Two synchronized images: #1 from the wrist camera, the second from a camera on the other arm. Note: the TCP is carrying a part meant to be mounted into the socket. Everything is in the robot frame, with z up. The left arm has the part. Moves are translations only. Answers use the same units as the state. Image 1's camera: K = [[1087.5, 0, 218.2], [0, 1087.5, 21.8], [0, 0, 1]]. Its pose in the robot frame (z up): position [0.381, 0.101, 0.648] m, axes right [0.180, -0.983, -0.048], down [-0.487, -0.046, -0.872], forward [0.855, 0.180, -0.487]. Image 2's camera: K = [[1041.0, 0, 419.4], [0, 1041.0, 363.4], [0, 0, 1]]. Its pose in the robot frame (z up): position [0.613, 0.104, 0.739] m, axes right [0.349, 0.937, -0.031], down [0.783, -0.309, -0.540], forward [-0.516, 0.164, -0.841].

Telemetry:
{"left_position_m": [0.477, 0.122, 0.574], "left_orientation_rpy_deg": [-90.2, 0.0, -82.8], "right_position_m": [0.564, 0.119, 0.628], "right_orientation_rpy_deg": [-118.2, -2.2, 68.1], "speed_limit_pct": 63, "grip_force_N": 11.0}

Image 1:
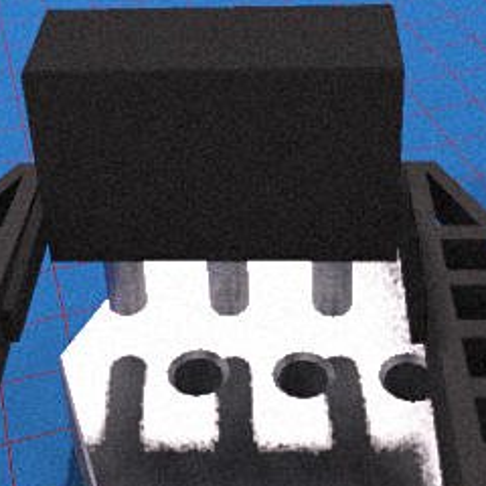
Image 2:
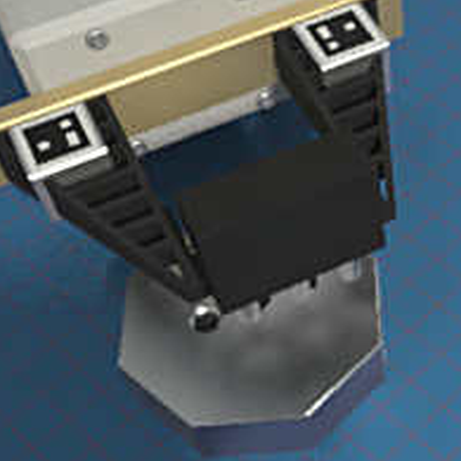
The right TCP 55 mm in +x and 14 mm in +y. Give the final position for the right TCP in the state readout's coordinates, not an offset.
[0.619, 0.133, 0.628]
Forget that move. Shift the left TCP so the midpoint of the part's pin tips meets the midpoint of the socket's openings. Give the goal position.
[0.471, 0.113, 0.570]
